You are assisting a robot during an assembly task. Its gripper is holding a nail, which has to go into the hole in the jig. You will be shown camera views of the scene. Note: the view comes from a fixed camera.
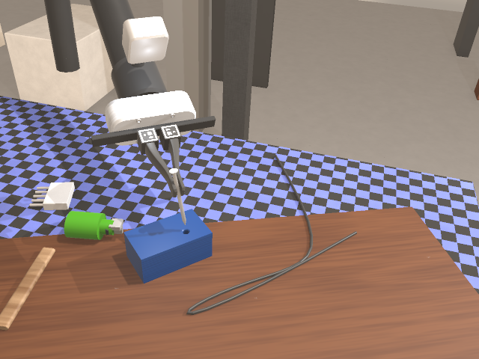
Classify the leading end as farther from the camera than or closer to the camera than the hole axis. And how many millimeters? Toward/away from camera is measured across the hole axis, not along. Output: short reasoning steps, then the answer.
Leading end at (185, 224), hole at (185, 231)
Gap along the axis ≈ 7.6 mm
Pushed straight in, it lands at (185, 230)
Its miss has a component of 0.9 px farther from the camera
Scale that way ≈ 0.67 px/mm
Offset = 0.9 / 0.67 = 1.3 mm
=> farther, 1.3 mm
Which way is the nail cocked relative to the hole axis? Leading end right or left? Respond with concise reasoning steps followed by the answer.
Leading end at (185, 224)
50 mm back along its center line: (176, 183)
If it were straight, that would be at (184, 183)
The difference has a component of 7.8 px left
At about 1.1 px/mm, that's 7.8 / 1.1 = 7.1 mm
Its upper end leans asin(7.1 / 50) = 8° that way, so its leading end points right
=> right
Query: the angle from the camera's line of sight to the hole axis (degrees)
48°
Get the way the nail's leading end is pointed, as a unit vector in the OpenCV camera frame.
[0.10, 0.81, 0.57]
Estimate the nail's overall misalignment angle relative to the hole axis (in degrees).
8°
